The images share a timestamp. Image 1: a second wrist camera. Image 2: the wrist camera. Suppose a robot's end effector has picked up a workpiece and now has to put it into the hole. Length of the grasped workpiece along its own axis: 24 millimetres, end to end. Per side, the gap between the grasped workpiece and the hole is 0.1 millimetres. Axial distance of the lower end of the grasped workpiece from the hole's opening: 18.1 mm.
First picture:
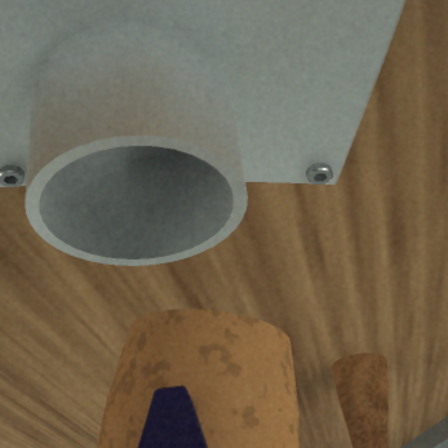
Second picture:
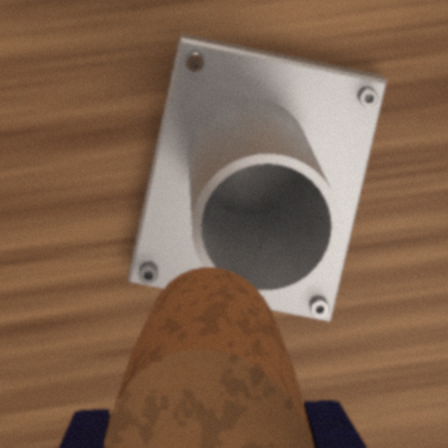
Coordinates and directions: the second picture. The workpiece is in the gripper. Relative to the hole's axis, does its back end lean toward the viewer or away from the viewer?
Toward
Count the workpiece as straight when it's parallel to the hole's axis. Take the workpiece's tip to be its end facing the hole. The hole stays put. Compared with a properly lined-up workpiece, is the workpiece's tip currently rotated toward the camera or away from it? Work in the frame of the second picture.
The tip is rotated 11° away from the camera.
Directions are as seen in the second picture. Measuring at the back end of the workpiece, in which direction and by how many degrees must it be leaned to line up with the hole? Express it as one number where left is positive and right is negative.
-5°
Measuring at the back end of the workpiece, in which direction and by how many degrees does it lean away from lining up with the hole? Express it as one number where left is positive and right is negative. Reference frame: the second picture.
+5°
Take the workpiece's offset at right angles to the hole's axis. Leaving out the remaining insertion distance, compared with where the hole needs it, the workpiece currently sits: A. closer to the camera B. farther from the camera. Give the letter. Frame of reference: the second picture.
B
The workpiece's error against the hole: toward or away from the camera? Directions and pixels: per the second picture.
Away
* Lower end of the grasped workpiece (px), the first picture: [210, 337]
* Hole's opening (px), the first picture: [136, 208]
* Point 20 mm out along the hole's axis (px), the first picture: [140, 314]
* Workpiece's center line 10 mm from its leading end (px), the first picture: [204, 394]
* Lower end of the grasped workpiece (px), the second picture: [213, 340]
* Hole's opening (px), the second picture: [266, 227]
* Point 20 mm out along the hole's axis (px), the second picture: [286, 305]
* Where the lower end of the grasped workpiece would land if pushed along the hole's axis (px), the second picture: [206, 264]
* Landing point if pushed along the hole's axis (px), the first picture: [202, 248]
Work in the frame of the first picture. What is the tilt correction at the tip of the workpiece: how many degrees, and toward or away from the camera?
8° away from the camera
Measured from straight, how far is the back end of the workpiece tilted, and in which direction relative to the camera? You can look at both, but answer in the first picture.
8°, away from the camera
